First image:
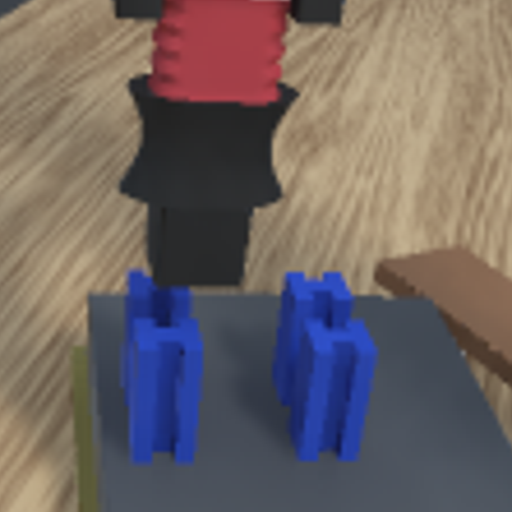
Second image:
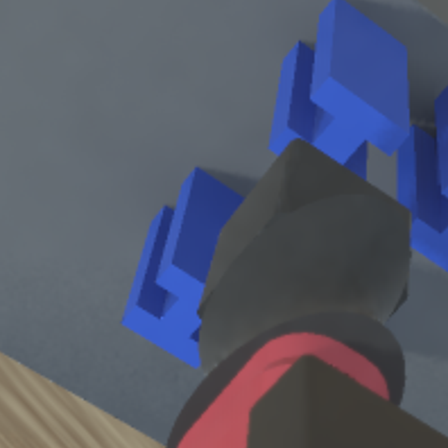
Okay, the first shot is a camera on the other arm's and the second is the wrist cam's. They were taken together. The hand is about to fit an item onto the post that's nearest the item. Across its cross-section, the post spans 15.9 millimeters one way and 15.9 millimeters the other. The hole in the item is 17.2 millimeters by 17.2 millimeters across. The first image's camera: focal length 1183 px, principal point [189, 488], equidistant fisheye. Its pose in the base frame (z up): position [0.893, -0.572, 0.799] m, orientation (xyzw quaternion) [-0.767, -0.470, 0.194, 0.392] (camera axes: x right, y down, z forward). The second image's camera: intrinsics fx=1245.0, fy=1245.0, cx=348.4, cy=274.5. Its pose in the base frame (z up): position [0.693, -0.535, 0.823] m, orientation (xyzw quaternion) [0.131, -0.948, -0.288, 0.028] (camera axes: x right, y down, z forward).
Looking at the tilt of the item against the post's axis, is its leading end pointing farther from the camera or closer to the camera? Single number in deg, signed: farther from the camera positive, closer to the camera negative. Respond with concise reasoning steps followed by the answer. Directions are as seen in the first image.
If it were straight, the item would be seen about 63° from end-on
It's seen about 61° from end-on
Its rear end leans 63 - 61 = 2° closer to the camera, so its leading end points farther from the camera
Answer: 2
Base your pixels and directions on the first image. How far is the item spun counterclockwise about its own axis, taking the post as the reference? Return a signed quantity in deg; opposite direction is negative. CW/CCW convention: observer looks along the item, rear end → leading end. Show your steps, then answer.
Across its leading end, its midline runs from [148, 265] to [235, 266]
Matched to the post, that would run from [148, 264] to [235, 267]
So it's rolled about 2° counterclockwise
Answer: 2
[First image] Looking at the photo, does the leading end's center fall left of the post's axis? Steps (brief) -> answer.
Leading end at [192, 266], post at [168, 334]
Gap along the axis ≈ 19.2 mm
Pushed straight on, it lands at [186, 334]
Its miss has a component of 18.2 px right
Scale that way ≈ 4.03 px/mm
Offset = 18.2 / 4.03 = 4.5 mm
Answer: no
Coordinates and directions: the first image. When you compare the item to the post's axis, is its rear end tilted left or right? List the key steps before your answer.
Leading end at [192, 266]
50 mm back along its center line: [215, 71]
If it were straight, that would be at [208, 68]
The difference has a component of 7.0 px right
At about 4.56 px/mm, that's 7.0 / 4.56 = 1.5 mm
Its rear end leans asin(1.5 / 50) = 2° that way, so its leading end points left
Answer: right
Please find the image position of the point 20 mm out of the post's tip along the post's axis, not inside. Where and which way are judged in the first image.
[173, 262]
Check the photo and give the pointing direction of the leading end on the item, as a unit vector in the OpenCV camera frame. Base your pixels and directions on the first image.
[-0.10, 0.76, 0.64]
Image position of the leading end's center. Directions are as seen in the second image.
[315, 223]
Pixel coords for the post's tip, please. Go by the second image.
[338, 141]
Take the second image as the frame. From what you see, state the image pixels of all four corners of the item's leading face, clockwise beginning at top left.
[296, 133], [416, 212], [332, 306], [216, 234]
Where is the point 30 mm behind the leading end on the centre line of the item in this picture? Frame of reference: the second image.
[294, 346]
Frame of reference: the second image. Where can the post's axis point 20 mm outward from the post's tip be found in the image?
[334, 206]
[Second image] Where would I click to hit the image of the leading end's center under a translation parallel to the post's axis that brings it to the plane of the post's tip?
[320, 161]
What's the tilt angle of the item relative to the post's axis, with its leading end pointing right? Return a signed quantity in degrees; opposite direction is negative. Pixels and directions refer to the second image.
3
